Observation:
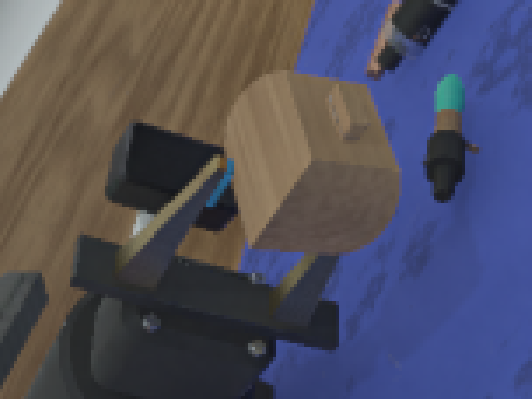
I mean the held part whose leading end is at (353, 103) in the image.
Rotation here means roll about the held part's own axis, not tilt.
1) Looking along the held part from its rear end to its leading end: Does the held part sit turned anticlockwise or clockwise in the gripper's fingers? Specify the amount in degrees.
Clockwise, 14.0°
